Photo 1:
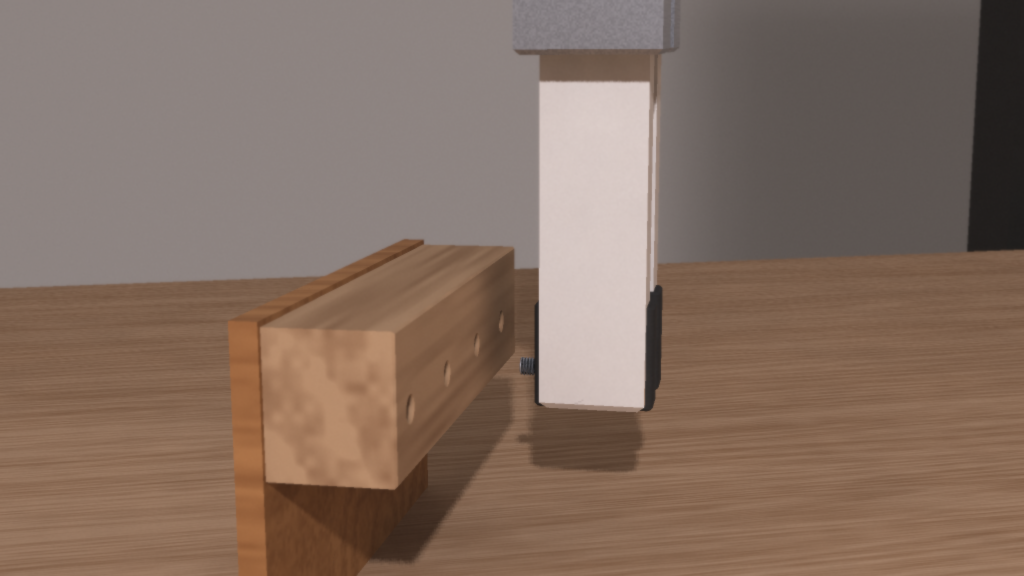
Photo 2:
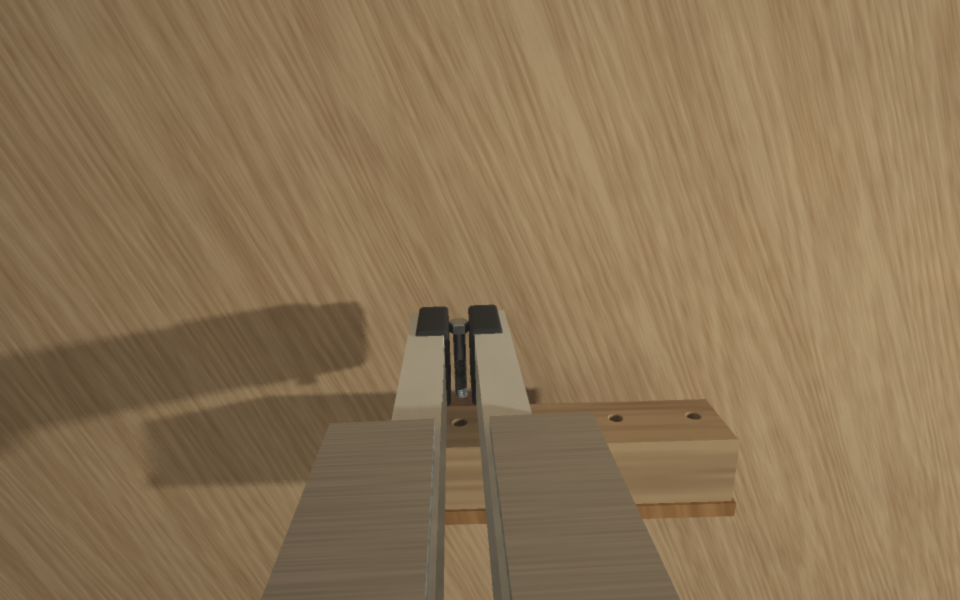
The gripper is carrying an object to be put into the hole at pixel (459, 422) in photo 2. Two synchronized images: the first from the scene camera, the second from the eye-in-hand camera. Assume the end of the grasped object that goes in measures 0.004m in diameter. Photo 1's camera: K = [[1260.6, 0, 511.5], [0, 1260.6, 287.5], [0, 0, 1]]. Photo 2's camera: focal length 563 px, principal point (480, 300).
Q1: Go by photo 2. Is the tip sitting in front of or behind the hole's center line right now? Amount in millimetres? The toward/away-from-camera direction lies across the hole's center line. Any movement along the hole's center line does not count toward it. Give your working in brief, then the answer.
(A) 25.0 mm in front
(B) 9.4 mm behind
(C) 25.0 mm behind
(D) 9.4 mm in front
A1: Photo 2: tip at (461, 395), hole at (459, 422)
Photo 1: tip at (521, 365), hole at (501, 321)
Let g be the gap along the axis, d the offset away from photo 2's camera, and s the offset to the right in photo 2
s ≈ 0.8 mm
In photo 2 it looks 8.6 mm out along the axis: 0.86 g + 0.52 d = 8.6
In photo 1 it looks 9.3 mm across the axis (down is positive): 0.97 d + 0.23 s = 9.3
Solving: g = 4.3 mm, d = 9.4 mm
Final answer: B

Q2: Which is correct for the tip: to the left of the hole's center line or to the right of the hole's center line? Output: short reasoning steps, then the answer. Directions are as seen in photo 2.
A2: Tip at (461, 395), hole at (459, 422)
Gap along the axis ≈ 4.4 mm
Pushed straight in, it lands at (461, 407)
Its miss has a component of 2.5 px to the right
Scale that way ≈ 3.15 px/mm
Offset = 2.5 / 3.15 = 0.8 mm
Final answer: Right
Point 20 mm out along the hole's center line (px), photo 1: (594, 324)
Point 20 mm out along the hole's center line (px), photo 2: (457, 363)
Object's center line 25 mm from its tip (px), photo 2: (458, 322)
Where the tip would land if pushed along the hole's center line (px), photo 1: (501, 365)

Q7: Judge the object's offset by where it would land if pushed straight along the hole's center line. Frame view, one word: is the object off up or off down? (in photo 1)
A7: down

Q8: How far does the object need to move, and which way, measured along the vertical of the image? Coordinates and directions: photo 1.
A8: 9.3 mm toward the top
